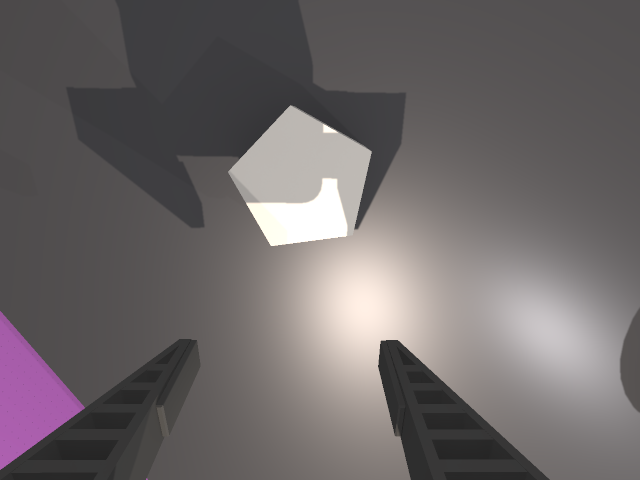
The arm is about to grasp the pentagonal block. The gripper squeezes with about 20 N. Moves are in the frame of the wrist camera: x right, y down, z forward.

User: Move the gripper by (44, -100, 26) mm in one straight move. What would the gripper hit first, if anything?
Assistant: The pentagonal block
